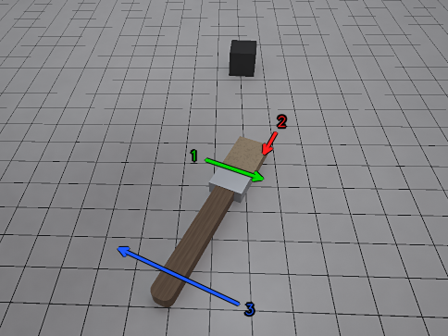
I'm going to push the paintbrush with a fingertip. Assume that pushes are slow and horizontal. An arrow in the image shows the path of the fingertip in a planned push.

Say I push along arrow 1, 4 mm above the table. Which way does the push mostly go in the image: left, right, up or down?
right

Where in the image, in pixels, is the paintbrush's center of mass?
(220, 200)

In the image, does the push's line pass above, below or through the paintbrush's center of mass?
Above it

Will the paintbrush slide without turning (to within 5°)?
No
